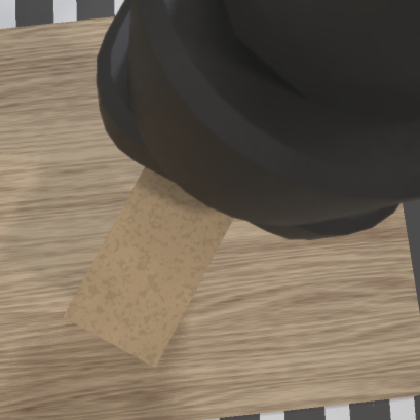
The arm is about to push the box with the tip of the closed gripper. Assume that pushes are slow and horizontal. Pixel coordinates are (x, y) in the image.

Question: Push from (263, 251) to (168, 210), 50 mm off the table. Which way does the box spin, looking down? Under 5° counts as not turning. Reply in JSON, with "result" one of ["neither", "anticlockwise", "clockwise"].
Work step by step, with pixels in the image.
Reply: In the image, it goes mostly left.
The center of mass is at (143, 264).
The push's line passes above the center of mass.
Pushing left, above the center of mass, turns it counterclockwise.
Answer: {"result": "anticlockwise"}
